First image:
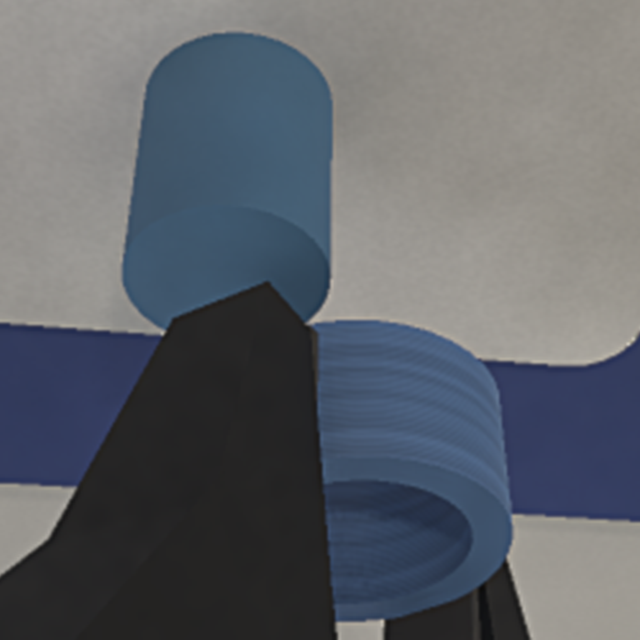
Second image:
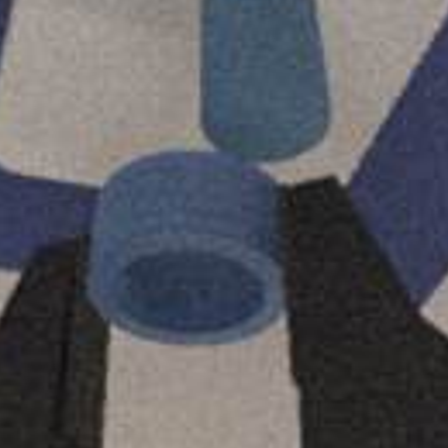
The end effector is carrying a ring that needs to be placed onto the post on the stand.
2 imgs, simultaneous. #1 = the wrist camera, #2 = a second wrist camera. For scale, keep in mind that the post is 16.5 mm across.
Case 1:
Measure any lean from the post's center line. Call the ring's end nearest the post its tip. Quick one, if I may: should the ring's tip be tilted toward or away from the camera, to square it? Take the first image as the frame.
Away
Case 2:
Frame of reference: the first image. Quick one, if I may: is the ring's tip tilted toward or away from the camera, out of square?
Toward
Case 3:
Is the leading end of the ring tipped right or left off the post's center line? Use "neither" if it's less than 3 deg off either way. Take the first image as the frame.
neither
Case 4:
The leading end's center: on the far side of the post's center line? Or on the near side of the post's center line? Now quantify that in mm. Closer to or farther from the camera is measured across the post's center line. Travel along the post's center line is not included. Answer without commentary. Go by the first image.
far side, 7.2 mm
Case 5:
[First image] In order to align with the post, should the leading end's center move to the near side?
yes
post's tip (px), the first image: (226, 278)
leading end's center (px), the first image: (349, 409)
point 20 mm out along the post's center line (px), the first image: (212, 487)
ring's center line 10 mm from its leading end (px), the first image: (353, 518)
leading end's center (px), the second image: (194, 209)
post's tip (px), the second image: (266, 120)
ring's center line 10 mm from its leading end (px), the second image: (189, 277)
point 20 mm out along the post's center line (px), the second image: (275, 252)
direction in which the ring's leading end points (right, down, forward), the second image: [0.01, -0.71, 0.71]
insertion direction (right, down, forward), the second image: [-0.05, -0.70, 0.71]
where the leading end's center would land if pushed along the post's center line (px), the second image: (194, 165)
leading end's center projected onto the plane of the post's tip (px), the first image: (349, 340)
